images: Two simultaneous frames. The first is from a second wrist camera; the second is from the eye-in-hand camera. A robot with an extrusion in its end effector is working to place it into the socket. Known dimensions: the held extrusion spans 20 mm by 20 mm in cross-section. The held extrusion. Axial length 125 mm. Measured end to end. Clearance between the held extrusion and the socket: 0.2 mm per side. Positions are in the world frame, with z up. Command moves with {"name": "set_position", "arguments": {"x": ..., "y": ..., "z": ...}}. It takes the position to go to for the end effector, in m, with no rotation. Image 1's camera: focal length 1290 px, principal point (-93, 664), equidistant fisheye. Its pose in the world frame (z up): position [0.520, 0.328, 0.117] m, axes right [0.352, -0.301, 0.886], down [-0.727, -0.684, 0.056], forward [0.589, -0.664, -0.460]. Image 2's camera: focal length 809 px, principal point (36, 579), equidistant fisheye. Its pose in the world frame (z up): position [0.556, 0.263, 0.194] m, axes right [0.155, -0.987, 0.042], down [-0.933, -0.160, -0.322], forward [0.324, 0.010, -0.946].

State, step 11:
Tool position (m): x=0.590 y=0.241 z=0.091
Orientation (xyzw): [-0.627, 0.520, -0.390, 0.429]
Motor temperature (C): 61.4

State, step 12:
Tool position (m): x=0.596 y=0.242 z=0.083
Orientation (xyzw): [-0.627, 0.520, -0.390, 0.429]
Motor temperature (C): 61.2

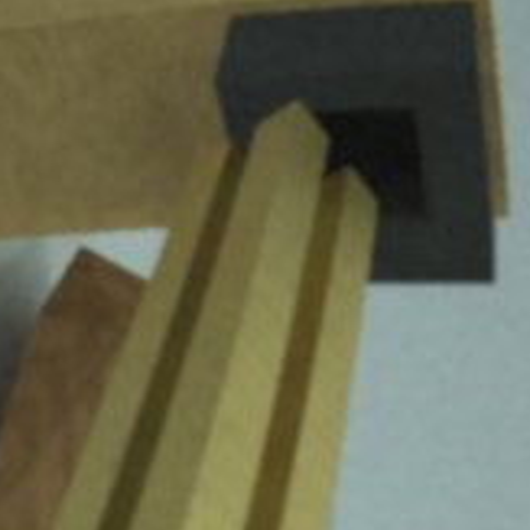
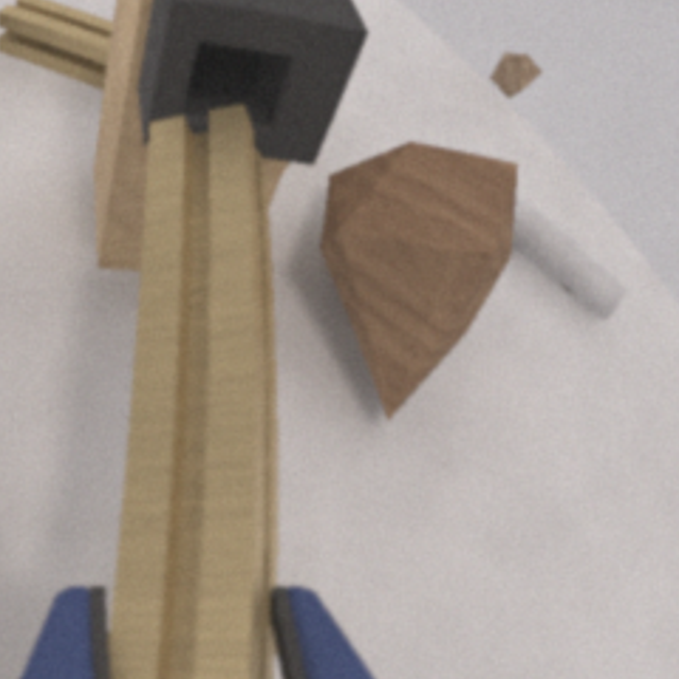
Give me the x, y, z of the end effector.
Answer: x=0.596 y=0.242 z=0.083
